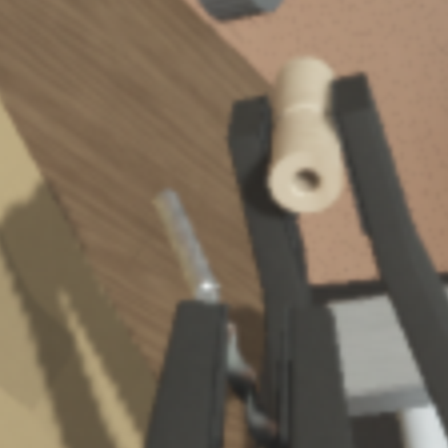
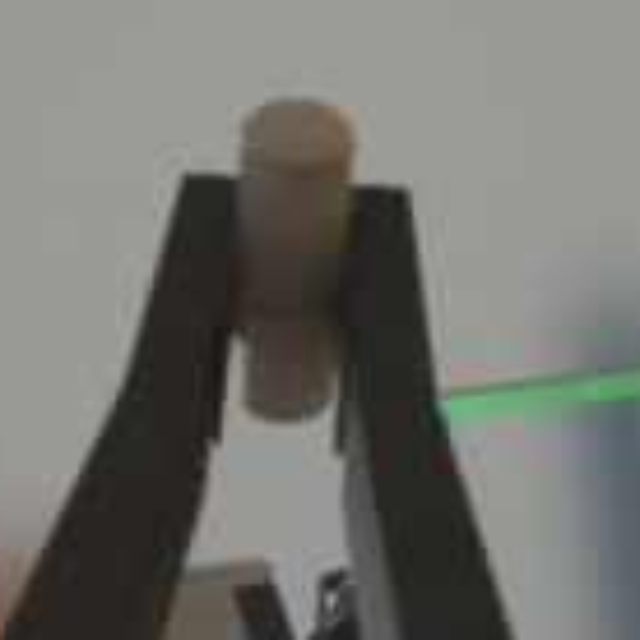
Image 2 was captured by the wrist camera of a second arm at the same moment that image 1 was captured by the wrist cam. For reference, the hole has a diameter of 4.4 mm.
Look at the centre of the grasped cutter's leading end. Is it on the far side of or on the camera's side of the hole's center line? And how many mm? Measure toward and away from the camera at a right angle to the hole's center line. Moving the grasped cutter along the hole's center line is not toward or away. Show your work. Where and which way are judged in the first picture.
The first picture: leading end at (166, 199), hole at (306, 182)
The second picture: leading end at (440, 418), hole at (282, 390)
Let g be the gap along the axis, d the offset away from the first picture's camera, and s the offset to the right in the first picture
s ≈ -20.9 mm
In the first picture it looks 2.1 mm out along the axis: 0.53 g + 0.84 d + 0.09 s = 2.1
In the second picture it looks 2.4 mm out along the axis: 0.76 g + 0.62 d + 0.21 s = 2.4
Solving: g = 10.4 mm, d = -1.8 mm
Final answer: Camera's side, 1.8 mm
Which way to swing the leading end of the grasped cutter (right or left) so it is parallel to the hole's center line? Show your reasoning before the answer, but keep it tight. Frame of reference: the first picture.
Leading end at (166, 199)
50 mm back along its center line: (266, 434)
If it were straight, that would be at (126, 437)
The difference has a component of 139.2 px right
At about 8.73 px/mm, that's 139.2 / 8.73 = 15.9 mm
Its tail end leans asin(15.9 / 50) = 19° that way, so its leading end points left
Final answer: Right
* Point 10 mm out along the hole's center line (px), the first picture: (306, 218)
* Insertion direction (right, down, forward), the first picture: [0.03, -0.62, 0.79]
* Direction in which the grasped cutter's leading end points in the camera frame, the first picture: [-0.29, -0.61, 0.74]
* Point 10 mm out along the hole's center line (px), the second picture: (279, 455)
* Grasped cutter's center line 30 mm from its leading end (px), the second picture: (348, 588)
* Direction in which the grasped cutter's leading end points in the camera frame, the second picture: [0.35, -0.85, -0.39]
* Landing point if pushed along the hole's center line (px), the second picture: (450, 350)
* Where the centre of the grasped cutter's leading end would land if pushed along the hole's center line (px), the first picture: (172, 162)
